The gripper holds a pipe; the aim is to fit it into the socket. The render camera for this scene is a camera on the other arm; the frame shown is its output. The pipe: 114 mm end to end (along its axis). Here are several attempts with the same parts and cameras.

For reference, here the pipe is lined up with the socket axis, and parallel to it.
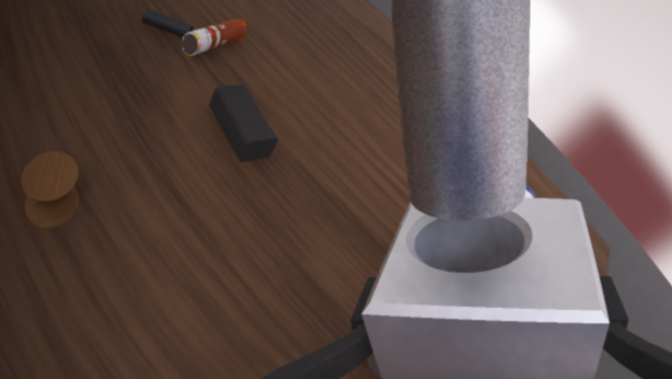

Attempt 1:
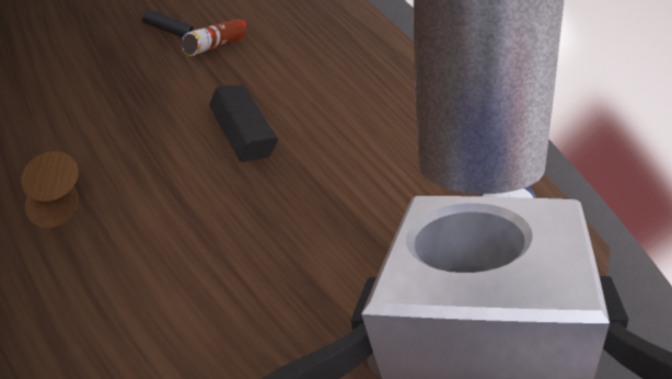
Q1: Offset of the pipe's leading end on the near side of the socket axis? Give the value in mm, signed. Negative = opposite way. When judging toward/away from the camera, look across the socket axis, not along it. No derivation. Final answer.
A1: +4
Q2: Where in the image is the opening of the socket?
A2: (469, 233)
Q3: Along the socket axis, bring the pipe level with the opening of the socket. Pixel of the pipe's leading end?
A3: (483, 241)

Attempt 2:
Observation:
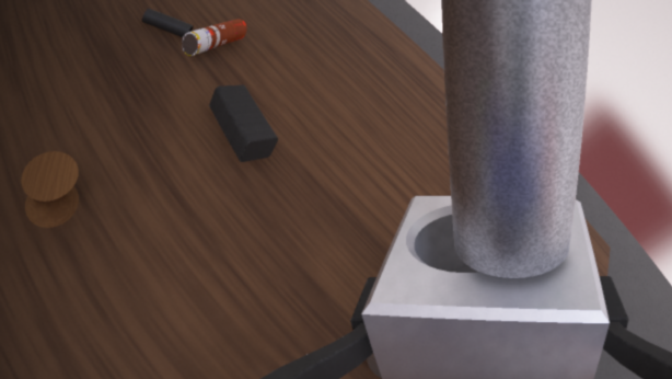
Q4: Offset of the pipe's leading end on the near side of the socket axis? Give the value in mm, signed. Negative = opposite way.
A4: +6
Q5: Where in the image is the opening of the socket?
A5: (469, 233)
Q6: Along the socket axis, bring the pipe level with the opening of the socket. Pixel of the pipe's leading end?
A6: (511, 246)
